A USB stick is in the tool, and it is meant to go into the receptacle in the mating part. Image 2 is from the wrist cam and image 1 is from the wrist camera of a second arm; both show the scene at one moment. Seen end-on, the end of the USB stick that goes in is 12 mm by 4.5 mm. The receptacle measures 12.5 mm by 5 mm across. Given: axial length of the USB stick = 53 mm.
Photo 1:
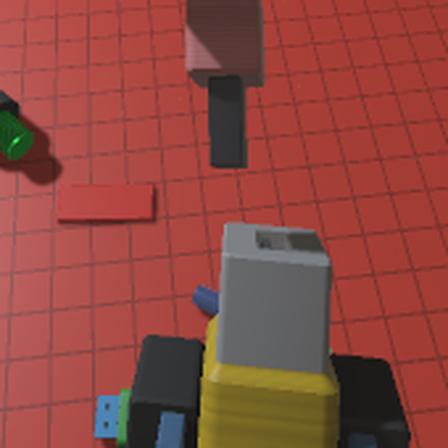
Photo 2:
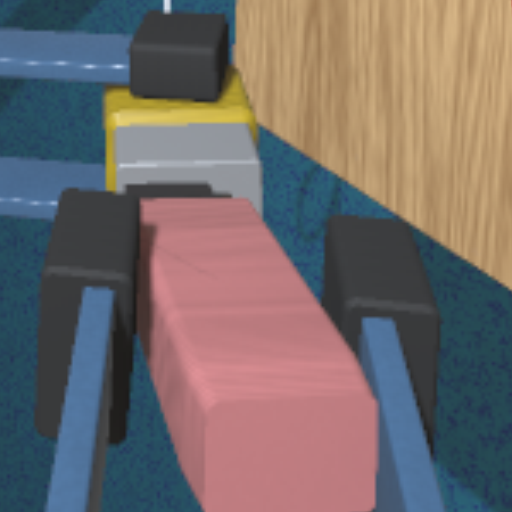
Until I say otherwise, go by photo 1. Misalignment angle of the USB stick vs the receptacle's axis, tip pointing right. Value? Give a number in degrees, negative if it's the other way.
+5
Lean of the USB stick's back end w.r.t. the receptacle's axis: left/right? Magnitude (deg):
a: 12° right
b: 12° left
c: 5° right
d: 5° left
d
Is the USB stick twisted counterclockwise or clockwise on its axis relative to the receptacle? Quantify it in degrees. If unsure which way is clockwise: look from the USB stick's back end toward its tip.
4° clockwise
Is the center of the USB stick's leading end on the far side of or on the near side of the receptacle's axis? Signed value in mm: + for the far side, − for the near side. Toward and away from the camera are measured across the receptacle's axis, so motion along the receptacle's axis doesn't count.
-4.2
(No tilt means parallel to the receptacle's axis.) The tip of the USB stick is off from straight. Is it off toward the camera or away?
toward
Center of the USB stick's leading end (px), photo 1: [229, 168]
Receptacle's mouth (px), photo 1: [273, 240]
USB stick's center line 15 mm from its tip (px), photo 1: [227, 60]
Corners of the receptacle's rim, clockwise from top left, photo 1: [254, 229], [288, 232], [294, 251], [256, 248]
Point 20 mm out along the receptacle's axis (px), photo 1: [280, 96]
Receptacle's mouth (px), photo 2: [190, 211]
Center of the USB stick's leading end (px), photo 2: [166, 199]
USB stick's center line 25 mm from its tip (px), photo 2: [211, 291]
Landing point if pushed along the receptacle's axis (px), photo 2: [161, 165]
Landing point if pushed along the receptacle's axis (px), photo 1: [224, 241]
